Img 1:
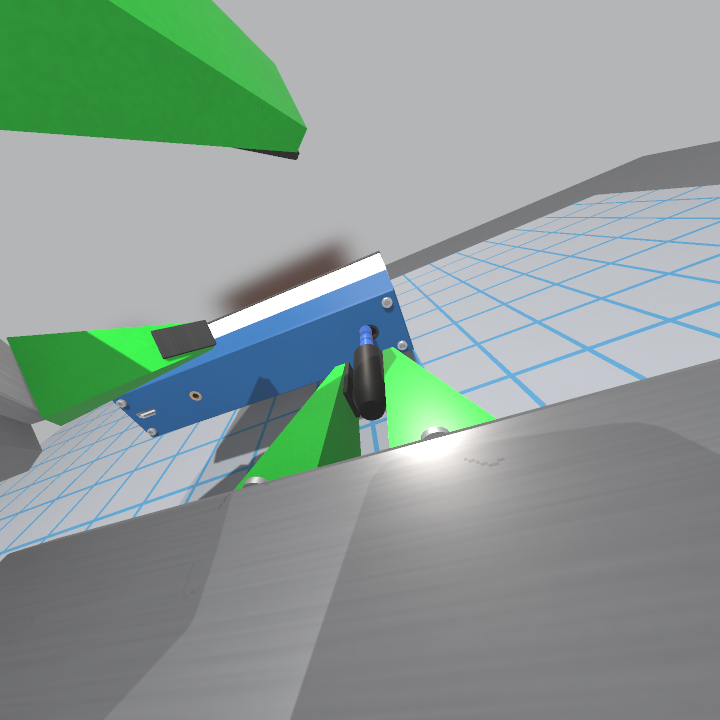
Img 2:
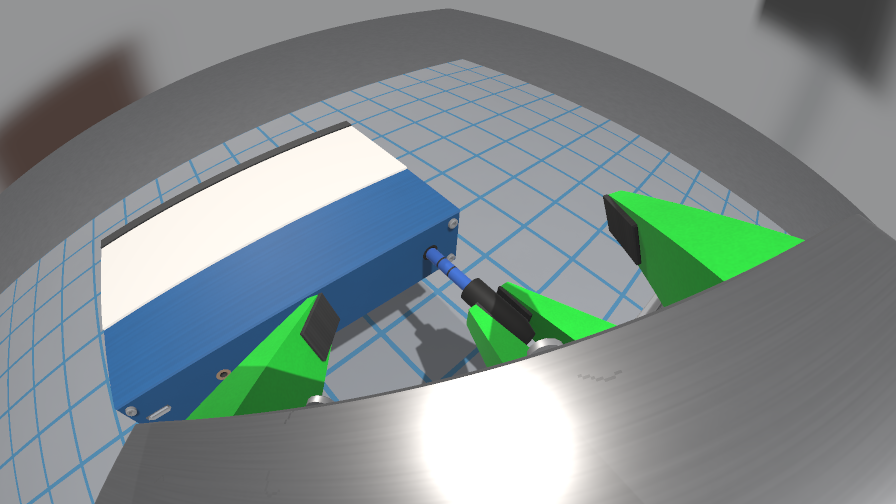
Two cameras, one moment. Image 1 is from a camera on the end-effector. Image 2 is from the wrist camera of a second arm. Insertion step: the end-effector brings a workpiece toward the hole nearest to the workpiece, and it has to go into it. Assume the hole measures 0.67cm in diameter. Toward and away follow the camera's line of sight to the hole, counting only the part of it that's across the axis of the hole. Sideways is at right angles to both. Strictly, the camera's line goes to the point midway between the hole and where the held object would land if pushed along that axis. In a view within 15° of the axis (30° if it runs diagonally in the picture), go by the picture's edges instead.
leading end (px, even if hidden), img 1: (365, 330)
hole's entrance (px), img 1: (370, 332)
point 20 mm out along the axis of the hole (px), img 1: (371, 349)
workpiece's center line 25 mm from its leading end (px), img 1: (367, 351)
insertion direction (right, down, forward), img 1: [0.00, -0.50, 0.87]
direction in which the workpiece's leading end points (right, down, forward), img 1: [-0.01, -0.49, 0.87]
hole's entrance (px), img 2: (430, 252)
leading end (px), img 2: (429, 251)
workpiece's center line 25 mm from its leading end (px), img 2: (463, 282)
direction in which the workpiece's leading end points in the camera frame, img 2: [-0.66, -0.57, 0.49]
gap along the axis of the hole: 1.6 mm
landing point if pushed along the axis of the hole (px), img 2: (427, 250)
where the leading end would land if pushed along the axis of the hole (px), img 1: (365, 329)
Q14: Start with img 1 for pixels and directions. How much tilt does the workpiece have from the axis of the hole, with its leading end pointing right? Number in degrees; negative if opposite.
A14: -1
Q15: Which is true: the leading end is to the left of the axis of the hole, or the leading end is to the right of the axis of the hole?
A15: left
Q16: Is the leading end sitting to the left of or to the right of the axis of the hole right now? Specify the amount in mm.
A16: 2.5 mm left
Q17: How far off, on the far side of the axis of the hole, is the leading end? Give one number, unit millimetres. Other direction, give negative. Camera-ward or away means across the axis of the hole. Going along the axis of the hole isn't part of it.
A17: -2.3
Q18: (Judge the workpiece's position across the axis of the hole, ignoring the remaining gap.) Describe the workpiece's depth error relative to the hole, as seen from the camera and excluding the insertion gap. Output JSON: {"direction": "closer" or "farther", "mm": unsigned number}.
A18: {"direction": "closer", "mm": 2.3}
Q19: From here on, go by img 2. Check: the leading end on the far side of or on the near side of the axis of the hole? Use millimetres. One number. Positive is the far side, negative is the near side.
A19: -3.4
